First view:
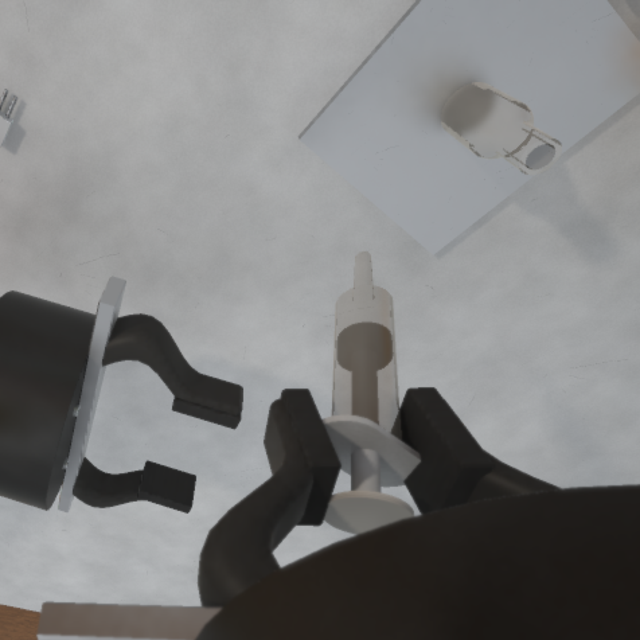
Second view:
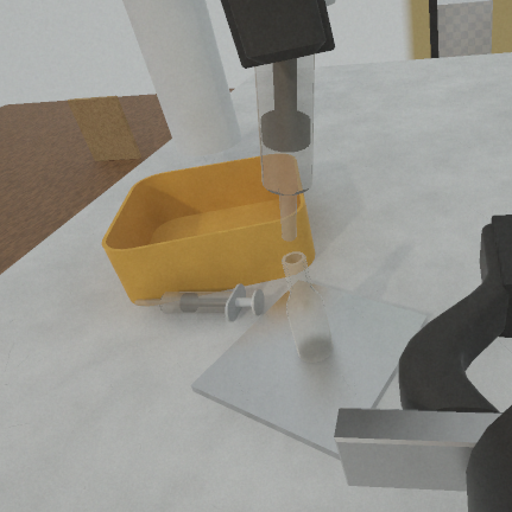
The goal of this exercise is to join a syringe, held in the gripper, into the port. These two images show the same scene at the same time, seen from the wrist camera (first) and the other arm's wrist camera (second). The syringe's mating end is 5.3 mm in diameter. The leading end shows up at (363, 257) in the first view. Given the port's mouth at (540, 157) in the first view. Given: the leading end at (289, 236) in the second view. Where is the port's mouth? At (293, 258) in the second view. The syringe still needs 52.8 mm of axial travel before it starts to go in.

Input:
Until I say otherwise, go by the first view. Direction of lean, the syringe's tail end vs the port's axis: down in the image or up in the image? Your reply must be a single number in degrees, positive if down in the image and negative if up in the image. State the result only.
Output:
11

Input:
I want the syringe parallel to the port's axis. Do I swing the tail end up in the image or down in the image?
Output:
Up

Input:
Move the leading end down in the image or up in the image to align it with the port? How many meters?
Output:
0.015 m up

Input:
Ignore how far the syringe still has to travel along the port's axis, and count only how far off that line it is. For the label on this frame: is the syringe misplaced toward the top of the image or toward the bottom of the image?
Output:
Bottom
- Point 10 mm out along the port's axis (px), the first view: (555, 167)
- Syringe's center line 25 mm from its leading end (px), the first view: (363, 314)
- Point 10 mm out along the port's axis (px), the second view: (289, 241)
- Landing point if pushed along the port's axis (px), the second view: (317, 353)
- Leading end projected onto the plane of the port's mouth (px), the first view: (329, 191)
